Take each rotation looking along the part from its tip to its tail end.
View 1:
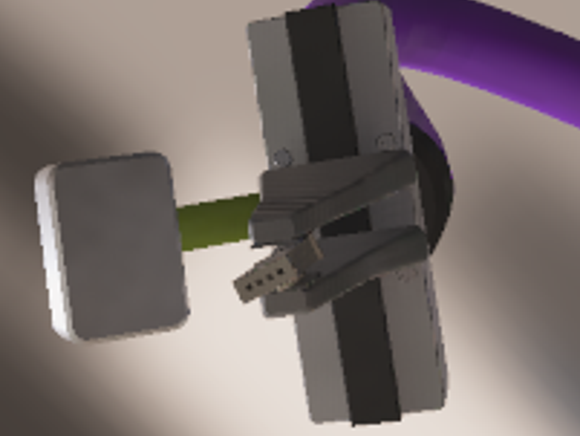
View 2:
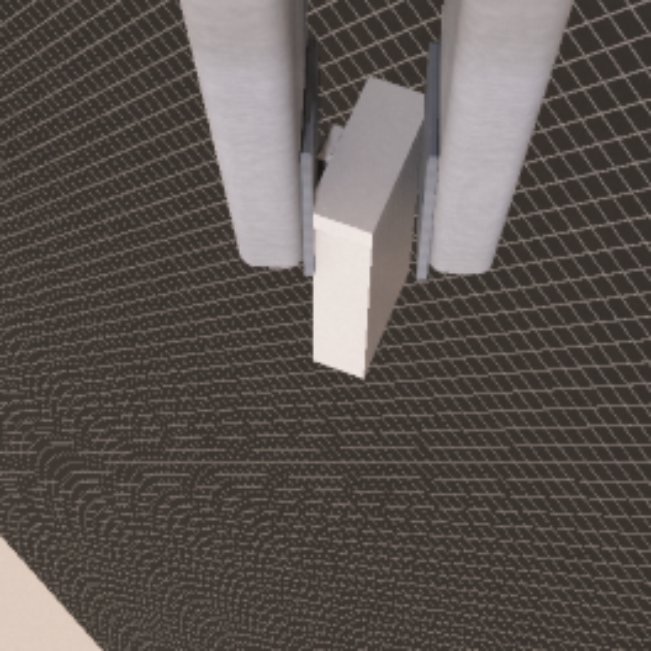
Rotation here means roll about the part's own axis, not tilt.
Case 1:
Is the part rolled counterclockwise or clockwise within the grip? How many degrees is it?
19° counterclockwise
